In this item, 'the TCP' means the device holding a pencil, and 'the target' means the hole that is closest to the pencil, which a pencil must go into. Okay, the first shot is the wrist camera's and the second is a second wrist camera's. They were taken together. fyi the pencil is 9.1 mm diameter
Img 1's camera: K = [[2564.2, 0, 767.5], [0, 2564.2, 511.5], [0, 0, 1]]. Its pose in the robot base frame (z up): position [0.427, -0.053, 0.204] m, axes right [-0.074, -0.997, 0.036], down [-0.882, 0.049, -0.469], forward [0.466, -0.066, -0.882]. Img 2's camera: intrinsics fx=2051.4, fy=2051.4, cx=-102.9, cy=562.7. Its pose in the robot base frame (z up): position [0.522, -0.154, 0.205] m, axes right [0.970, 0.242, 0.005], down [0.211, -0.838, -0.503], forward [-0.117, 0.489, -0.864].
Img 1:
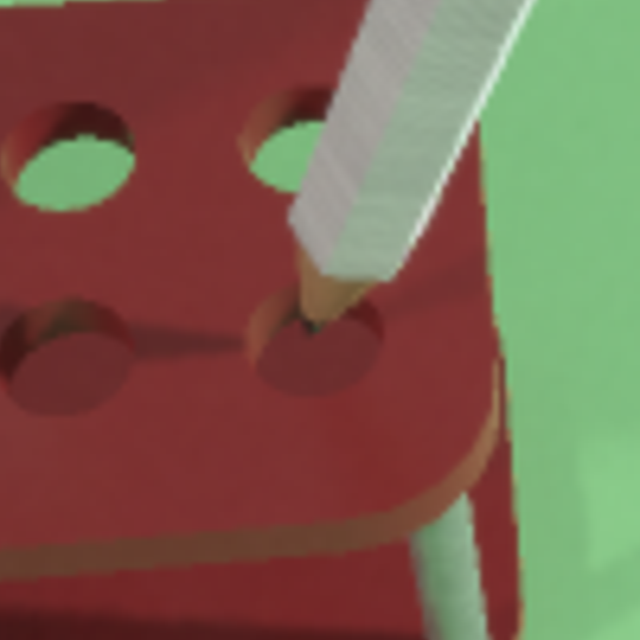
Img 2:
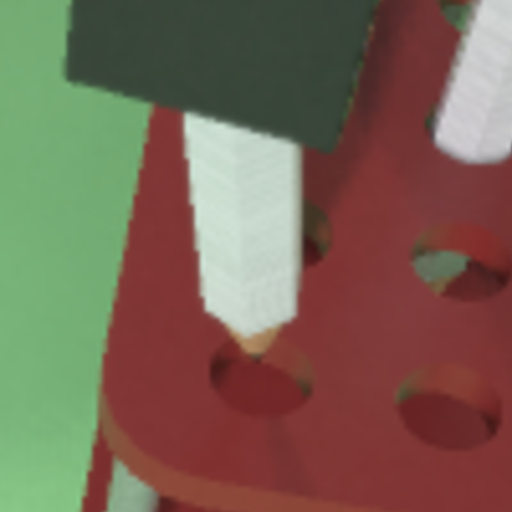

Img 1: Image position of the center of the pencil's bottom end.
[309, 331]
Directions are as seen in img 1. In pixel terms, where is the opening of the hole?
[314, 338]
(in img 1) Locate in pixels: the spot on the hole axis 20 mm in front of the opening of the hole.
[278, 179]
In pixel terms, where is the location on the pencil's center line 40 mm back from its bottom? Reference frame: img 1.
[431, 50]
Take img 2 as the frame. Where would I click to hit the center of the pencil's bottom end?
[256, 357]
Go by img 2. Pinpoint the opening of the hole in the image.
[261, 374]
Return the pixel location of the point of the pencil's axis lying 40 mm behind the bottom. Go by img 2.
[247, 176]
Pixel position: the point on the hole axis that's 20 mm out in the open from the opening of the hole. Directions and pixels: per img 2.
[297, 242]
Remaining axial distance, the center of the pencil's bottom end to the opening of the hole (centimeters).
0.24 cm
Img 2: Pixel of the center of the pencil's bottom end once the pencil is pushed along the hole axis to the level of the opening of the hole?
[252, 371]
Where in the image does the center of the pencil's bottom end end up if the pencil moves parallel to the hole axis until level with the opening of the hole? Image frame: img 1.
[313, 348]
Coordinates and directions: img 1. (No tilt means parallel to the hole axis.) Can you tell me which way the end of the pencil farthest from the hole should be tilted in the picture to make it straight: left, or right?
Left
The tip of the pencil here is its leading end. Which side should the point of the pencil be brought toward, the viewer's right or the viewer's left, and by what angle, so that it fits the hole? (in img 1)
The viewer's right, 15.4°
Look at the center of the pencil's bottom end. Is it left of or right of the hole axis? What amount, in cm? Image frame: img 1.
Left, 0.03 cm
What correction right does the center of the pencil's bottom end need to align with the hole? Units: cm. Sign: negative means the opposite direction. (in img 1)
0.03
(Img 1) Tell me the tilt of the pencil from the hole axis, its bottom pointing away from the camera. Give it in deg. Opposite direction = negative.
10.5
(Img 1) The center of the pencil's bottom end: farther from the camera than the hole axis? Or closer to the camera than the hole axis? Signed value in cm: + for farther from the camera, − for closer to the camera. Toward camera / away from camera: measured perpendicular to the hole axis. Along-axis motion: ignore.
-0.09
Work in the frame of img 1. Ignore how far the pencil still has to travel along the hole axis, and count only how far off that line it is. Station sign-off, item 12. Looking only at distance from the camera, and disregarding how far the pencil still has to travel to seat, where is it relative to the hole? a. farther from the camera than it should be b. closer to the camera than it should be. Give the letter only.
b
